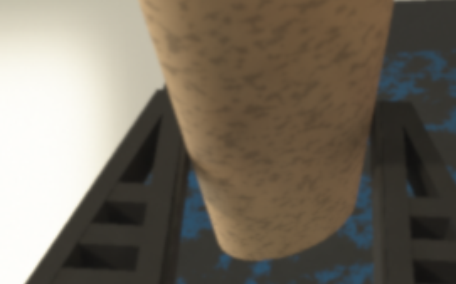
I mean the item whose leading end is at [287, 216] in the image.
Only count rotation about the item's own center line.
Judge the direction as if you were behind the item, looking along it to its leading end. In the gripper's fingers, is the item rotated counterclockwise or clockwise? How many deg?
counterclockwise, 24 degrees
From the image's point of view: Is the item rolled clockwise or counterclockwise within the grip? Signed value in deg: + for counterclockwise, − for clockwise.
+24
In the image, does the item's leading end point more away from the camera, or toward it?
away
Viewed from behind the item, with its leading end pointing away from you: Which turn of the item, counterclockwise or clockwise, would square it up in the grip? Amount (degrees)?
clockwise, 24 degrees
